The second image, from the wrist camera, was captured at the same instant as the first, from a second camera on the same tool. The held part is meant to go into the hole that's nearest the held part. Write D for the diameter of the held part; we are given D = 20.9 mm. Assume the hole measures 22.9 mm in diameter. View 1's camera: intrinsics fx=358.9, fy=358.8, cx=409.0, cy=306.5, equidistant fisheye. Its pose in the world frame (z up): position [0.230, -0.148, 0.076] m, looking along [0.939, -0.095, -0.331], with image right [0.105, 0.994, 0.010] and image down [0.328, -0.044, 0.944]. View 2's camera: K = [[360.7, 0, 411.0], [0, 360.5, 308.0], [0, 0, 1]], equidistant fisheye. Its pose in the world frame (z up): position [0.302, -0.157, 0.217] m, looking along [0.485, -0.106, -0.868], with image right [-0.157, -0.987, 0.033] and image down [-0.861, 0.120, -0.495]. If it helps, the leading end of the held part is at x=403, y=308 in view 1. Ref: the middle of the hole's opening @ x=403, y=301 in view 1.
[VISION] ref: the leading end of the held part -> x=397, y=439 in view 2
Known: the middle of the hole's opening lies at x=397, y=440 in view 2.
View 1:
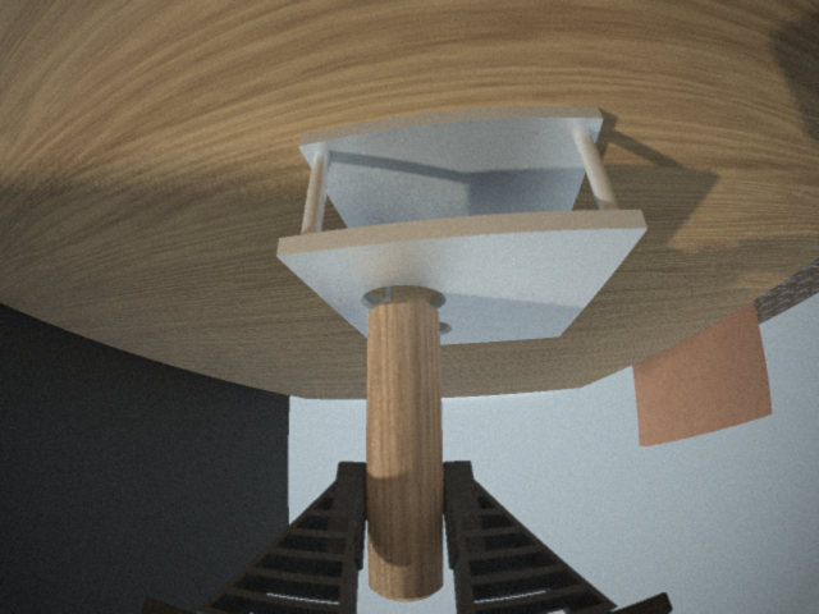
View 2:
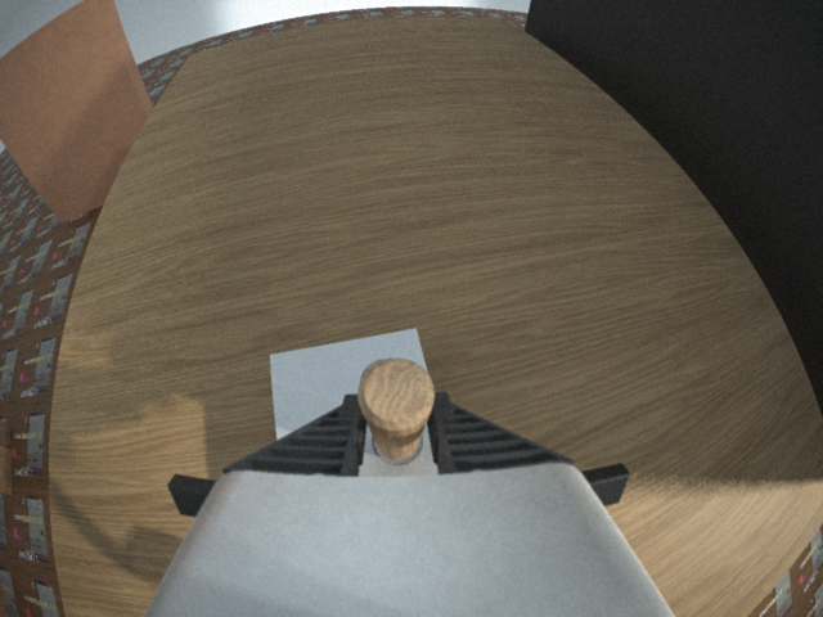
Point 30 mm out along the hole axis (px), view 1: x=404, y=403
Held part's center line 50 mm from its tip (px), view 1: x=404, y=482
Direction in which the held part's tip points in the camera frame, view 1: [-0.01, -0.94, 0.33]
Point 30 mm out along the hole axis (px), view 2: x=397, y=429
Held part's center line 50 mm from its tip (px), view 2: x=396, y=417
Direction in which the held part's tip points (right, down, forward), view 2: [-0.03, 0.49, 0.87]
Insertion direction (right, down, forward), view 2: [-0.03, 0.49, 0.87]
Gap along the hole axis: 2 mm
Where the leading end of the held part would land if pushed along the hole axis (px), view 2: x=397, y=439
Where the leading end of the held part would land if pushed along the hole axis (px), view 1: x=403, y=302
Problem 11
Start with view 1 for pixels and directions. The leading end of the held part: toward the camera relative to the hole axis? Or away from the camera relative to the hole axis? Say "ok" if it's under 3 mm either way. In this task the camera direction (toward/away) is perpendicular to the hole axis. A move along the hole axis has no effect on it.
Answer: ok
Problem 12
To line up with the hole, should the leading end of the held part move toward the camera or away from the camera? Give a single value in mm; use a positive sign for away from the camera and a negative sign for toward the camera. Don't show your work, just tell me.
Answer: 0
